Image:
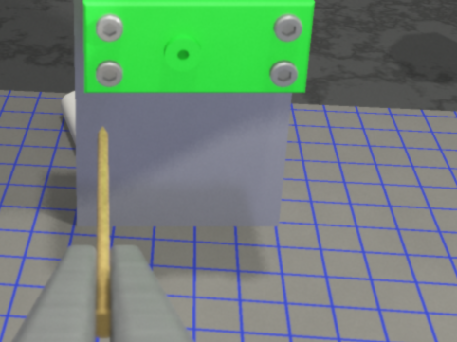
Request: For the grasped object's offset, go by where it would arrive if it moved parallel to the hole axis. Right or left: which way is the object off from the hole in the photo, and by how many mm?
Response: Left, 18.5 mm
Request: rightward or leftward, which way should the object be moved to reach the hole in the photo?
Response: rightward
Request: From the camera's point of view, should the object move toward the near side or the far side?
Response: Toward the near side.
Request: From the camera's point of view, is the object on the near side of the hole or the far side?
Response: The far side.
